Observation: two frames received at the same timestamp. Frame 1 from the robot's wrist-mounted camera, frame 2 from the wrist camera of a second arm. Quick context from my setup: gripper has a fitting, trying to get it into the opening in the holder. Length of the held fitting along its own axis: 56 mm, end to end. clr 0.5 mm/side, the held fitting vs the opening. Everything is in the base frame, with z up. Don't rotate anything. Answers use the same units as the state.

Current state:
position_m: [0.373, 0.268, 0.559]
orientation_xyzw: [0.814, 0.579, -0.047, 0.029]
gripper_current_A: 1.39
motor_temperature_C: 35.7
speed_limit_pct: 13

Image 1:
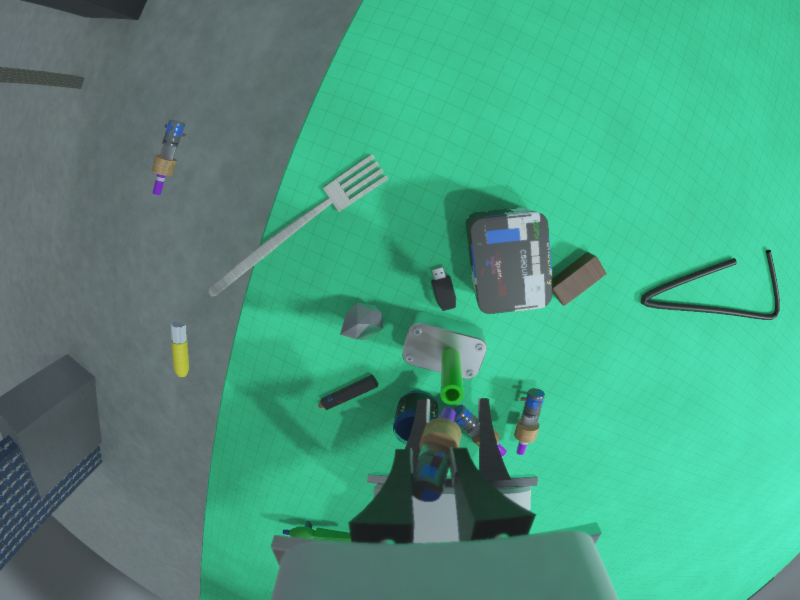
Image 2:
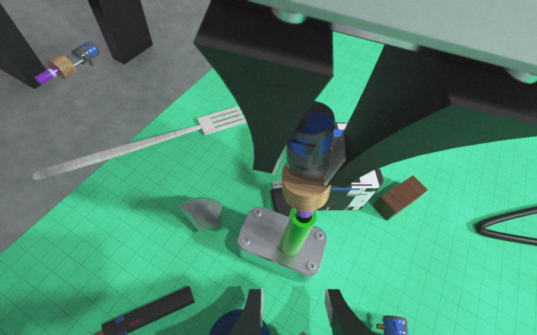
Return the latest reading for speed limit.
13%
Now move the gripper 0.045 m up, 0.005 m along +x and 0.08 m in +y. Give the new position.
[0.378, 0.348, 0.604]
